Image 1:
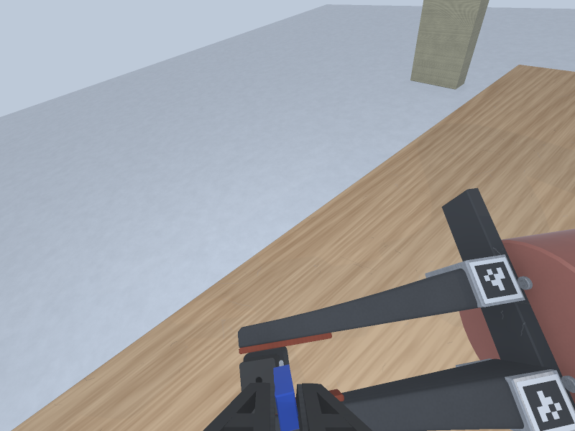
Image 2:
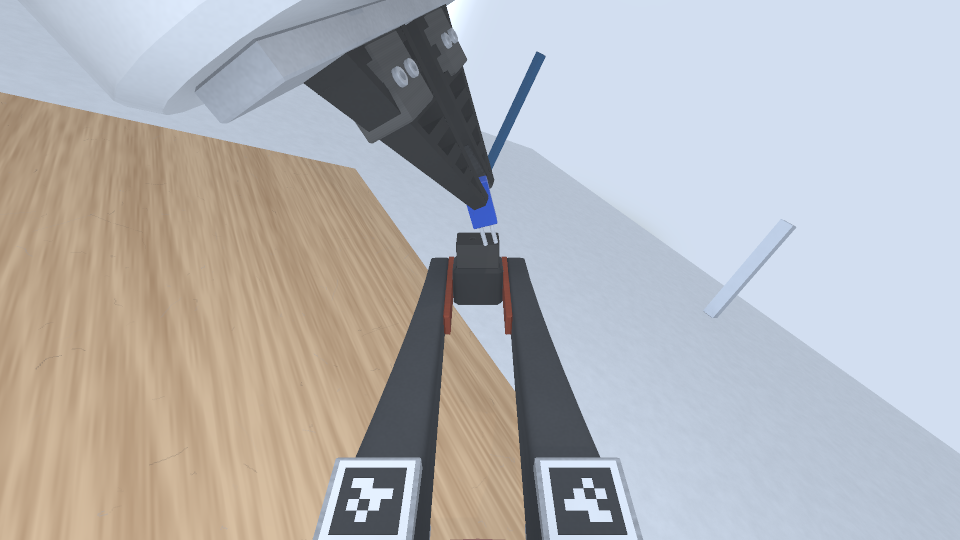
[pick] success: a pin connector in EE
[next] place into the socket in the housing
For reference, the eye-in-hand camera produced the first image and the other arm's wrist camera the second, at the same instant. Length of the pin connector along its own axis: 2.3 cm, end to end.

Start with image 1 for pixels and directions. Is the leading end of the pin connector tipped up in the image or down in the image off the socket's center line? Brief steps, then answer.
Leading end at [282, 368]
20 mm back along its center line: [286, 405]
If it were straight, that would be at [271, 384]
The difference has a component of 21.4 px down in the image
At about 4.89 px/mm, that's 21.4 / 4.89 = 4.4 mm
Its tail end leans asin(4.4 / 20) = 13° that way, so its leading end points up in the image
Answer: Up

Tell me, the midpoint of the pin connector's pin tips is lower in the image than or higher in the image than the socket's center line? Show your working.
Leading end at [282, 368], socket at [259, 387]
Gap along the axis ≈ 1.5 mm
Pushed straight in, it lands at [282, 367]
Its miss has a component of 20.4 px up in the image
Scale that way ≈ 3.66 px/mm
Offset = 20.4 / 3.66 = 5.6 mm
Answer: Higher

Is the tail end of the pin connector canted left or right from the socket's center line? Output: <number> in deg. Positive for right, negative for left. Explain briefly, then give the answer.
Leading end at [282, 368]
20 mm back along its center line: [286, 405]
If it were straight, that would be at [271, 384]
The difference has a component of 15.1 px right
At about 4.17 px/mm, that's 15.1 / 4.17 = 3.6 mm
Its tail end leans asin(3.6 / 20) = 10° that way, so its leading end points left
Answer: 10

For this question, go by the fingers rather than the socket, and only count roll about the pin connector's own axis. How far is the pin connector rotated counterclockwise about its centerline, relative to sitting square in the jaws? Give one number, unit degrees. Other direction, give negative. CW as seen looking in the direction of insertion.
13
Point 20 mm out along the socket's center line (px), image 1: [242, 408]
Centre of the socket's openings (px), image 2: [477, 238]
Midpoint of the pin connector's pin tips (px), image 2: [490, 243]
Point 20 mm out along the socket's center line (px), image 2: [477, 183]
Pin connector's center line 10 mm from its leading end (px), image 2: [483, 218]
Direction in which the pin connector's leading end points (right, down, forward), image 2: [0.24, 0.79, 0.56]
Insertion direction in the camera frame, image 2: [0.00, 0.89, 0.45]
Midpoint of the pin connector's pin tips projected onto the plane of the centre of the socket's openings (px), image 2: [490, 247]

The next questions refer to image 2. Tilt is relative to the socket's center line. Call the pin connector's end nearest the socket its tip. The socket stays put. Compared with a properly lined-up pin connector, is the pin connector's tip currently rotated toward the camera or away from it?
The tip is rotated 9° away from the camera.

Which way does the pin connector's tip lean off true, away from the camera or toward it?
Away
